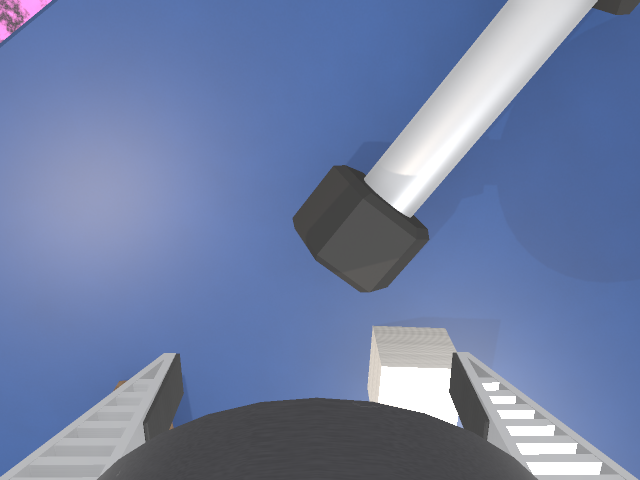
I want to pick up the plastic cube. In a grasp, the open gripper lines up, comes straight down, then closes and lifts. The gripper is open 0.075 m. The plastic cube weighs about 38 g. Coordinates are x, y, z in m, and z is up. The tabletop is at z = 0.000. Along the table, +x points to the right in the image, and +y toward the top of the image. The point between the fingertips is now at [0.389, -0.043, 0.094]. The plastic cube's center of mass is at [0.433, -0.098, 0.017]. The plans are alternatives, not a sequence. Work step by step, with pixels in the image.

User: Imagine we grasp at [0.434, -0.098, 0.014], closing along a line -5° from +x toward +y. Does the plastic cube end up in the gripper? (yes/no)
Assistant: Open fingertips: [333, 369] and [492, 382]
Their height above the table: 0.014 m
Way in: clear.
The fingers overlap it by 0.021 m from their tips.
Width at the pads: 0.034 m
Once gripped, the pads press on it head-on.
Weight: about 38 g
Center of mass: [411, 379], 0.001 m horizontally from the middle of where it's gripped
The pads can hold that.
Answer: yes

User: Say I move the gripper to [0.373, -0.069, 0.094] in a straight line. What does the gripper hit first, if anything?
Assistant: Path of the gripper's tip: [316, 372] to [260, 447]
Height above the table: 0.094 m to 0.094 m
Nothing is in the way.
Answer: Nothing
